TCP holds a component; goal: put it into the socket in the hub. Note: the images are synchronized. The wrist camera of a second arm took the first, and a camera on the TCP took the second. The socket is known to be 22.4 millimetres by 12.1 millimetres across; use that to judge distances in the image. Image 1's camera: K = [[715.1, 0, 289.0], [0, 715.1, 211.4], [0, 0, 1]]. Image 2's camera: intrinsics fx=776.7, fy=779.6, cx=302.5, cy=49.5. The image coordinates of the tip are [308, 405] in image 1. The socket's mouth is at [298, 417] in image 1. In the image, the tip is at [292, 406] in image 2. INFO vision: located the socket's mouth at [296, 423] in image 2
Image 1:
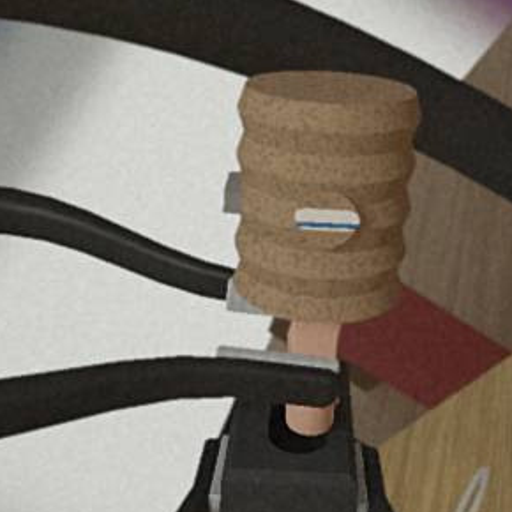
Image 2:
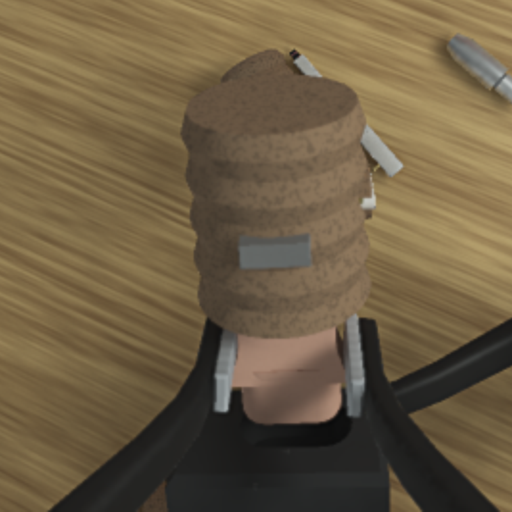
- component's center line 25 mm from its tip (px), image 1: [316, 295]
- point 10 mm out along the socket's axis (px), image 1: [300, 375]
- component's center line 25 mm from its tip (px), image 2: [285, 298]
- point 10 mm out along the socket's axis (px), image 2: [293, 381]
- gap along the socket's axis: 2.4 mm
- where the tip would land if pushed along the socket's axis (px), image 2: [293, 416]
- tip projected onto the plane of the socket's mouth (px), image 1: [308, 415]

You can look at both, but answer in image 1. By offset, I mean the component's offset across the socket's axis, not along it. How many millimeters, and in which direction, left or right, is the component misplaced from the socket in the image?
1.9 mm, right

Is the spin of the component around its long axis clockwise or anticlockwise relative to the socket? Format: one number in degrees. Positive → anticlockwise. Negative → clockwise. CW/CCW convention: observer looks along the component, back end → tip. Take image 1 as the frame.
1

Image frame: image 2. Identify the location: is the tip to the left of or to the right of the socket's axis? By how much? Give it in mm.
left, 0.5 mm

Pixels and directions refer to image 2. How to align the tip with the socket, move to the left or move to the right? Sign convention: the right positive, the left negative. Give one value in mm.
0.5
